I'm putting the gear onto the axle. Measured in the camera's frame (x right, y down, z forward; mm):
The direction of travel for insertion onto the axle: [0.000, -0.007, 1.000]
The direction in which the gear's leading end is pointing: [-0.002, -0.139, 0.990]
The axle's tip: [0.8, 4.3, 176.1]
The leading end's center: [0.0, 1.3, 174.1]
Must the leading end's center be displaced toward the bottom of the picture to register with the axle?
Yes
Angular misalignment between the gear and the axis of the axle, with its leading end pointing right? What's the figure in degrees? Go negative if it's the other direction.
0
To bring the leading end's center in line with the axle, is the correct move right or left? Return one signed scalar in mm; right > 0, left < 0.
0.8
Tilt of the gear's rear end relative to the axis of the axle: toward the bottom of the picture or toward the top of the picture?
Down
